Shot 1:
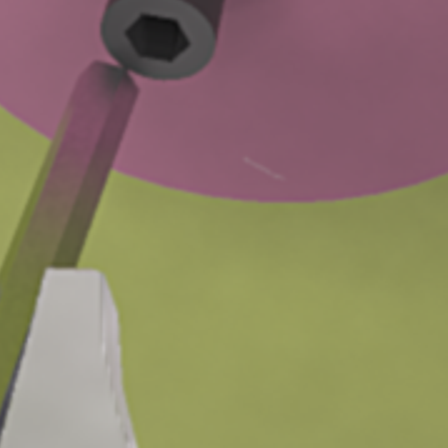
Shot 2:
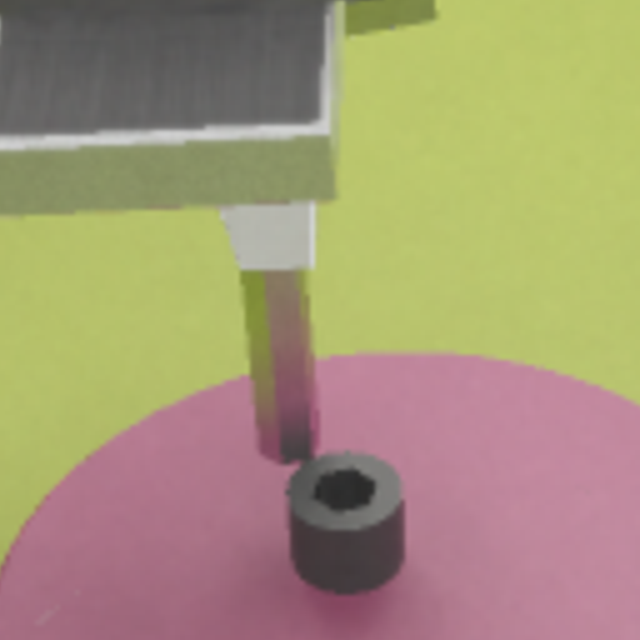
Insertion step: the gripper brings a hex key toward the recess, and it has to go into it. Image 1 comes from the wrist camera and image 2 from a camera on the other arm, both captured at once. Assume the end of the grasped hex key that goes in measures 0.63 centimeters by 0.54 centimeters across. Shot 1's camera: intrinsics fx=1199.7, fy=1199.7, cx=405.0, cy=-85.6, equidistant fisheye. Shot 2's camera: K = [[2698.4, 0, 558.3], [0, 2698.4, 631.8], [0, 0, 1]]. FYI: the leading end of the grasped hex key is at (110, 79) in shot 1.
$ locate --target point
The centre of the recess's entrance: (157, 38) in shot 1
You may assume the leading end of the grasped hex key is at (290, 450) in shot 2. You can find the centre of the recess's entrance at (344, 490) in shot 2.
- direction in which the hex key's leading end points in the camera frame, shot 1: [0.11, -0.61, 0.79]
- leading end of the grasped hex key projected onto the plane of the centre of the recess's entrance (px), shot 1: (111, 77)
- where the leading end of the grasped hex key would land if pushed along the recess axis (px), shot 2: (290, 452)
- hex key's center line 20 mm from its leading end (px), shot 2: (273, 275)

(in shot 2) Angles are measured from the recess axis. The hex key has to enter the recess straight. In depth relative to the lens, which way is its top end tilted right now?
Away from the lens

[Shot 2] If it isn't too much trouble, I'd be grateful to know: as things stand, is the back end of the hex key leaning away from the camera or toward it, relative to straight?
Away
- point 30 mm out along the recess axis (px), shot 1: (94, 295)

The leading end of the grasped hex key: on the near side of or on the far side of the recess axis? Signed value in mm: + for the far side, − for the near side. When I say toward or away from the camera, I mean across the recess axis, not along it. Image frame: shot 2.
5.8

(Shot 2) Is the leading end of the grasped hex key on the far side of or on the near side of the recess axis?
far side
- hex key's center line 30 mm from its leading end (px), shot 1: (14, 333)

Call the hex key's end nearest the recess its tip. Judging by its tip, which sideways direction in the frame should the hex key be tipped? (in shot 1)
Left

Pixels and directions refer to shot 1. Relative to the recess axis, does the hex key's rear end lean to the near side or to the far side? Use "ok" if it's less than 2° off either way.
far side

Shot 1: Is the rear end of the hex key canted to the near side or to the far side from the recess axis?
far side
